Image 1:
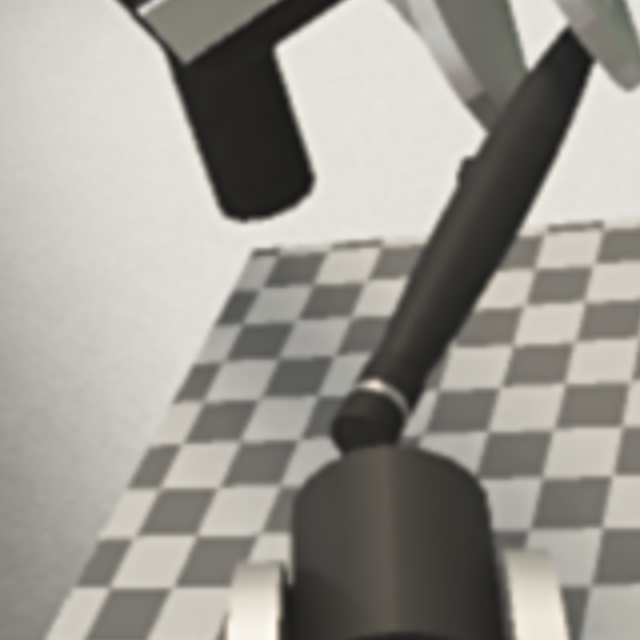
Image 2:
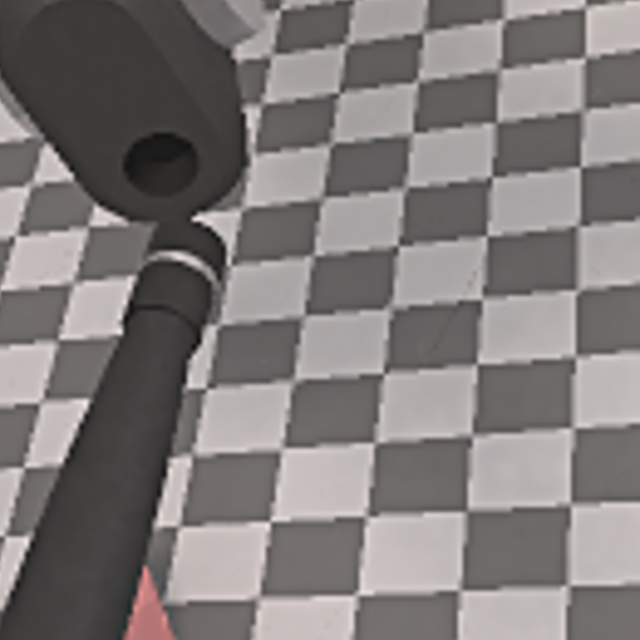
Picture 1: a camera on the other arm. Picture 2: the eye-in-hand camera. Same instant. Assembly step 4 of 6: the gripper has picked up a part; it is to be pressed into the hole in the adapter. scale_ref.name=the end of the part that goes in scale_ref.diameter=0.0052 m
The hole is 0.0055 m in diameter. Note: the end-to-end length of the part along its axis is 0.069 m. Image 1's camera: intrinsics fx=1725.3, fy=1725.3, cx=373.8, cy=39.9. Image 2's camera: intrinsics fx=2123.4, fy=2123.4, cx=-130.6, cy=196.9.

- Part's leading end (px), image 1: (360, 441)
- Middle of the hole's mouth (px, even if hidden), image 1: (396, 605)
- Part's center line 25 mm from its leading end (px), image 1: (462, 254)
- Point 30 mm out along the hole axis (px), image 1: (382, 314)
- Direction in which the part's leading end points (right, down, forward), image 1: [-0.35, 0.47, -0.81]
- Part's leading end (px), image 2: (189, 244)
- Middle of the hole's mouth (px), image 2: (161, 165)
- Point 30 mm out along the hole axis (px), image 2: (188, 418)
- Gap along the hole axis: 14.2 mm
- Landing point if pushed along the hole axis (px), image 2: (176, 137)
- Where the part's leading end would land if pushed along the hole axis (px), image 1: (364, 593)
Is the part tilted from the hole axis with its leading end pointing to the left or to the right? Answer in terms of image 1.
Left
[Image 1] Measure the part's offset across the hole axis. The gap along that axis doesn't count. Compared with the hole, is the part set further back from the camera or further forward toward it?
Further forward
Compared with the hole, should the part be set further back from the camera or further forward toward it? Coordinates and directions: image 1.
Further back
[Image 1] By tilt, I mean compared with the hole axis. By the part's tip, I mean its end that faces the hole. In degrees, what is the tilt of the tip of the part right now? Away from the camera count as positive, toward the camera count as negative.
-3°
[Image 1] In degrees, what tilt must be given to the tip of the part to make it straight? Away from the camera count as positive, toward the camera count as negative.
+3°
